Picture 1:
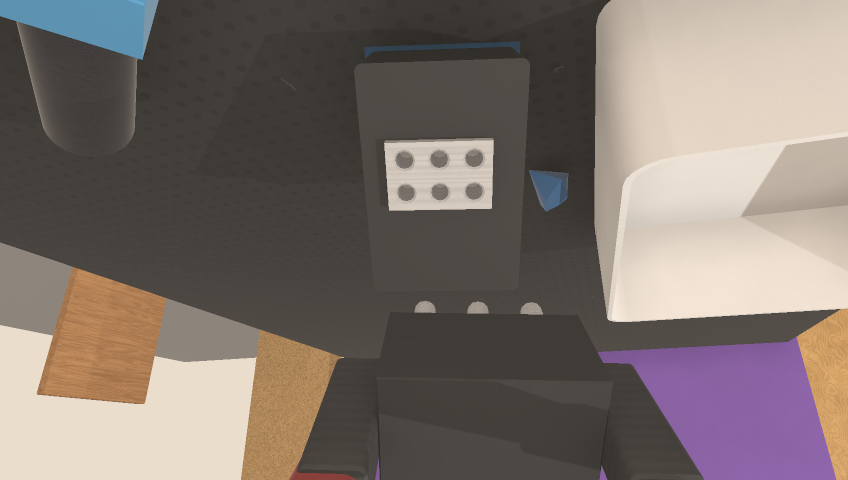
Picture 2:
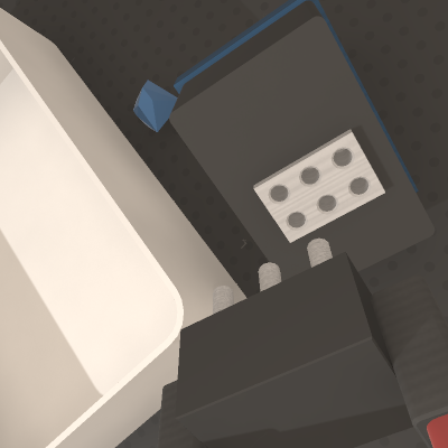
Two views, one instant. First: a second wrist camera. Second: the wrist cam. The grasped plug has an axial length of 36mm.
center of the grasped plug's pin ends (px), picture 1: (476, 334)
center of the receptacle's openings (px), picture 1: (439, 176)
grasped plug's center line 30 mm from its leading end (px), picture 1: (487, 419)
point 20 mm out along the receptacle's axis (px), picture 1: (438, 197)
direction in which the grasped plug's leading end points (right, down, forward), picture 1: [0.04, -0.33, 0.94]
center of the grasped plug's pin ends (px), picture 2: (282, 288)
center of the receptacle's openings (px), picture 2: (319, 190)
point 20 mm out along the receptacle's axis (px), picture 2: (325, 217)
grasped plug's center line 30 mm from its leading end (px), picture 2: (297, 392)
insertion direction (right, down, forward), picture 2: [0.06, -0.53, 0.85]
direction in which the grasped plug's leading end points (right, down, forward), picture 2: [-0.01, -0.61, 0.79]
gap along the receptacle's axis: 70.8 mm
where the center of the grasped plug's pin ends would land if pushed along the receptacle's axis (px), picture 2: (274, 170)
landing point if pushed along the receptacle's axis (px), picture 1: (465, 214)
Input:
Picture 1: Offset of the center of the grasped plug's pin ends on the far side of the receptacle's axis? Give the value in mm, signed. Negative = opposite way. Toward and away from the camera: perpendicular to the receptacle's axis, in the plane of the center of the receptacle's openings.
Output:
+14.6
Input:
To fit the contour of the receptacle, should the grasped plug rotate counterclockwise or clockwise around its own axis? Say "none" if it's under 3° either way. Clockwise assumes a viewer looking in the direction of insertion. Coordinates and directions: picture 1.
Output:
none
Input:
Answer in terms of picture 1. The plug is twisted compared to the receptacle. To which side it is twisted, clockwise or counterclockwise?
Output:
Clockwise
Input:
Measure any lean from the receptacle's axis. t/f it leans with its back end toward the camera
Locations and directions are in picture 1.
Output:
true
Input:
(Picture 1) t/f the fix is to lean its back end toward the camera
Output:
false
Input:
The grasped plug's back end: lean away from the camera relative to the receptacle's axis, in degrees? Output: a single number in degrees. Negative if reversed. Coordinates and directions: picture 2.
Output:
+7
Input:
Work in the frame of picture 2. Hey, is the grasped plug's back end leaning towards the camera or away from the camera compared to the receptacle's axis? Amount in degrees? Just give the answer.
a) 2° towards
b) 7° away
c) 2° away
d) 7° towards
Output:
b
